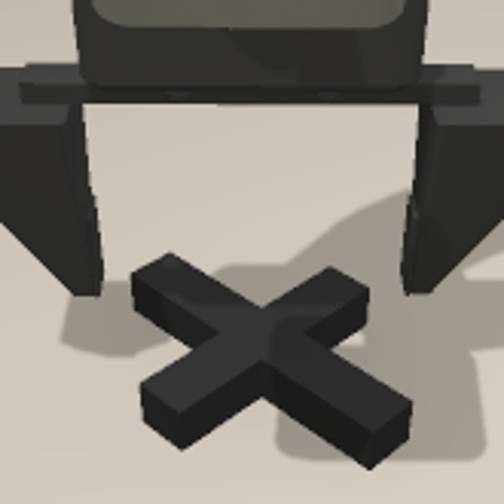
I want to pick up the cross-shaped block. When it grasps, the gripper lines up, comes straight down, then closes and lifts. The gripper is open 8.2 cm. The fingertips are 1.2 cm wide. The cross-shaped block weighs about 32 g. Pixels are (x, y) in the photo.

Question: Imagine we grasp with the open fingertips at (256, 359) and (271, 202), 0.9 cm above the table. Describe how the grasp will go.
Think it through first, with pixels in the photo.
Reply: Way in: a finger hits the cross-shaped block at (276, 348).
Answer: A finger hits the cross-shaped block on the way in.
